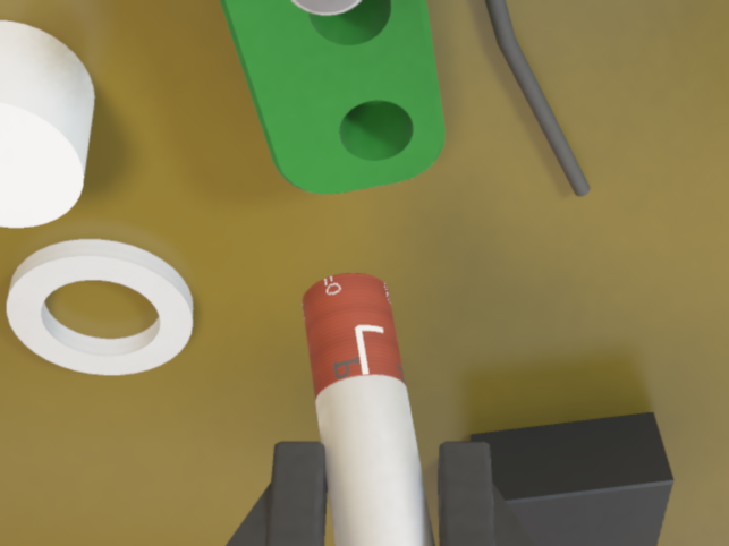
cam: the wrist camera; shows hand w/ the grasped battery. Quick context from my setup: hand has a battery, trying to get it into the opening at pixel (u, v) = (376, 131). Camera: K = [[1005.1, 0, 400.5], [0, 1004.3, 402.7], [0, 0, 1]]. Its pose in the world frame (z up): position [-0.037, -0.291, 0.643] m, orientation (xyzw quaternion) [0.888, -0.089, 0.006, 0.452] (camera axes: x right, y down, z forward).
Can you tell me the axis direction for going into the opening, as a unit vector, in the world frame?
[0.00, 0.00, -1.00]
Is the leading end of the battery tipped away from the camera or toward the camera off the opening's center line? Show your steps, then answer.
Leading end at (344, 295)
30 mm back along its center line: (382, 530)
If it were straight, that would be at (362, 510)
The difference has a component of 26.6 px away from the camera
At about 4.77 px/mm, that's 26.6 / 4.77 = 5.6 mm
Its tail end leans asin(5.6 / 30) = 11° that way, so its leading end points toward the camera
Answer: Toward
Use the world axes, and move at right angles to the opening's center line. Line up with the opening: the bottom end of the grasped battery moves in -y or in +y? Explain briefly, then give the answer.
Move right ≈ 6.6 mm, along [0.99, -0.11, 0.00]
Move away from the camera ≈ 17.1 mm, along [-0.11, -0.99, 0.00]
y: 6.6 × -0.11 + 17.1 × -0.99 = -17.7 mm
Answer: -y
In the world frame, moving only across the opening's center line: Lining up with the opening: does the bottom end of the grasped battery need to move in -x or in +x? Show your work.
Move right ≈ 6.6 mm, along [0.99, -0.11, 0.00]
Move away from the camera ≈ 17.1 mm, along [-0.11, -0.99, 0.00]
x: 6.6 × 0.99 + 17.1 × -0.11 = 4.7 mm
Answer: +x
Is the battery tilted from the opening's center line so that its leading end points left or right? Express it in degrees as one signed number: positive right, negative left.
-4
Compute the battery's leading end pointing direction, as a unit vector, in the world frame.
[-0.04, 0.19, -0.98]
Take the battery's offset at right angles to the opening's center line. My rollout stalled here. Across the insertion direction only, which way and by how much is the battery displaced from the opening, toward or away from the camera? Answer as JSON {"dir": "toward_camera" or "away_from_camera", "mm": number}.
{"dir": "toward_camera", "mm": 17.1}
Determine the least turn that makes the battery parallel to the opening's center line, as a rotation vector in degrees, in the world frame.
[-11, -2, 0]
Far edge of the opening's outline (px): (378, 160)
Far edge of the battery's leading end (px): (347, 316)
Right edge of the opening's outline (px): (413, 127)
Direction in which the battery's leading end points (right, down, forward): [-0.16, -0.89, 0.43]
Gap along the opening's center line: 51.4 mm
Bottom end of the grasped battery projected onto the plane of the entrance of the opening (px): (324, 43)
